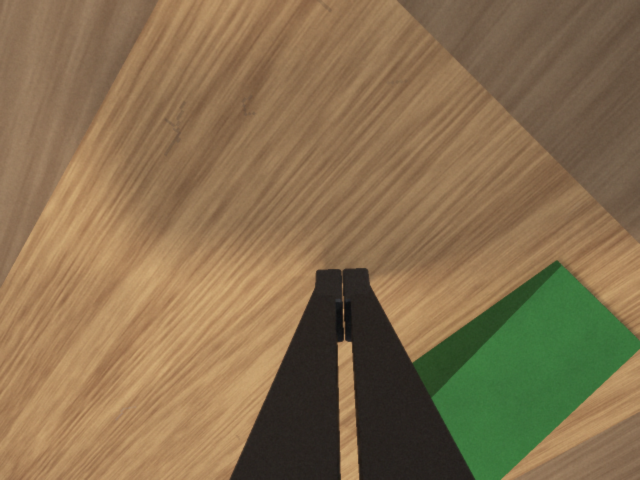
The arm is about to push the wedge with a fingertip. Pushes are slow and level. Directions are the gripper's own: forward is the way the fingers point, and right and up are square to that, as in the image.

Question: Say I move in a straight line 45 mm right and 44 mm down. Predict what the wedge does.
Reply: It slides along with almost no turn.
